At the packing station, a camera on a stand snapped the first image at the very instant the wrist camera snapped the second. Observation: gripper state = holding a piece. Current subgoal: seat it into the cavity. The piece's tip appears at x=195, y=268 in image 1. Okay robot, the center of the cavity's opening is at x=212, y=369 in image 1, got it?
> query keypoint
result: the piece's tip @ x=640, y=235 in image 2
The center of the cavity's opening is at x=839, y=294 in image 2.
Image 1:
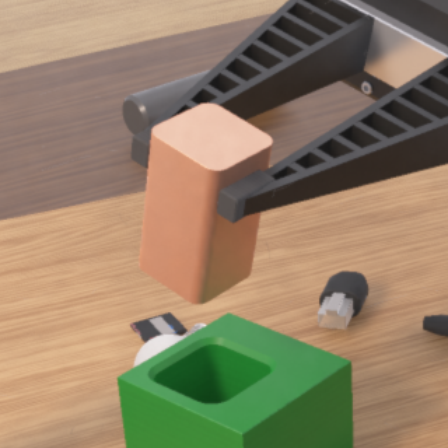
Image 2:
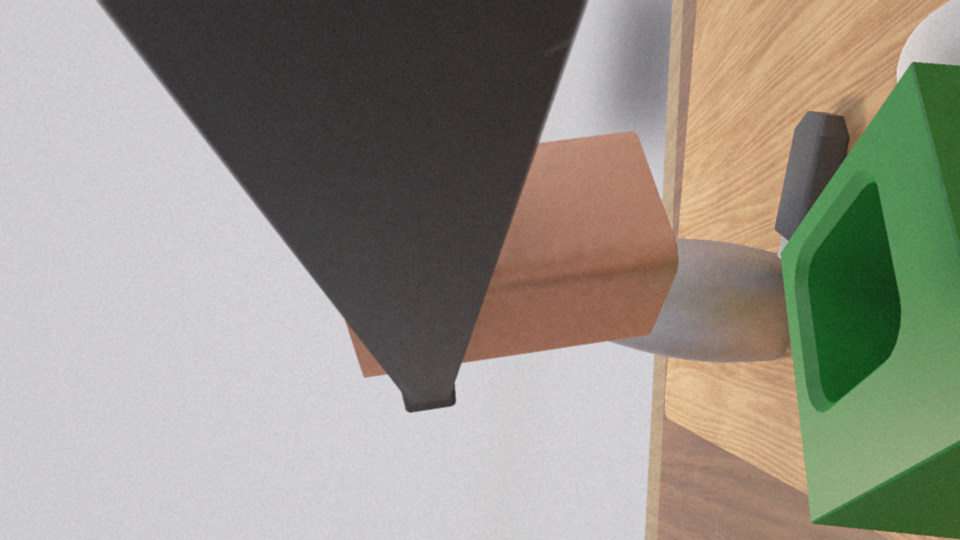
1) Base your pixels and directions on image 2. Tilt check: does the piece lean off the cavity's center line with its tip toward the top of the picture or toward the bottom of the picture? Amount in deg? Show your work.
Tip at x=640, y=235
20 mm back along its center line: x=533, y=250
If it were straight, that would be at x=531, y=225
The difference has a component of 24.7 px toward the bottom of the picture
At about 5.48 px/mm, that's 24.7 / 5.48 = 4.5 mm
Its back end leans asin(4.5 / 20) = 13° that way, so its tip points toward the top of the picture
=> up, 13°
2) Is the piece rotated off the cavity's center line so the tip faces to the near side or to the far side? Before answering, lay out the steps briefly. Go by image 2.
If it were straight, the piece would be seen about 80° from end-on
It's seen about 73° from end-on
Its back end leans 80 - 73 = 7° to the near side, so its tip points to the far side
=> far side
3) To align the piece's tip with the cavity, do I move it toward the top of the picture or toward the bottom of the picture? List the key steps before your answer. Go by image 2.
Tip at x=640, y=235, cavity at x=839, y=294
Gap along the axis ≈ 36.3 mm
Pushed straight in, it lands at x=840, y=254
Its miss has a component of 39.8 px toward the top of the picture
Scale that way ≈ 5.53 px/mm
Offset = 39.8 / 5.53 = 7.2 mm
=> down
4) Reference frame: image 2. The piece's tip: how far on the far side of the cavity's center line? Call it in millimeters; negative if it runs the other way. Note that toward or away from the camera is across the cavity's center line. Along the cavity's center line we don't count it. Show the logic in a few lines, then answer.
Image 2: tip at x=640, y=235, cavity at x=839, y=294
Image 1: tip at x=195, y=268, cavity at x=212, y=369
Let g be the gap along the axis, d the offset away from image 2's camera, and s the offset downward in image 2
s ≈ -7.2 mm
In image 2 it looks 33.8 mm out along the axis: 0.92 g + 0.4 d + 0.01 s = 33.8
In image 1 it looks -2.9 mm across the axis (right is positive): -0.98 d + 0.2 s = -2.9
Solving: g = 36.2 mm, d = 1.5 mm
=> 1.5
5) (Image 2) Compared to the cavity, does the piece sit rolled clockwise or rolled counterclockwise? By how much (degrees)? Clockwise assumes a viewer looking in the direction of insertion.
counterclockwise, 2°
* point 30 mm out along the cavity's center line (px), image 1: x=206, y=293
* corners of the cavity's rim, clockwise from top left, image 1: x=146, y=374, x=210, y=336, x=278, y=364, x=214, y=404
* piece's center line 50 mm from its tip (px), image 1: x=211, y=145
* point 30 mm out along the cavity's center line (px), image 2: x=672, y=278
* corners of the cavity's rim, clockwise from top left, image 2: x=866, y=166, x=900, y=336, x=813, y=410, x=795, y=263
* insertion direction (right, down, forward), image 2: [0.99, 0.09, -0.04]
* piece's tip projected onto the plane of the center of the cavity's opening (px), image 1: x=203, y=359
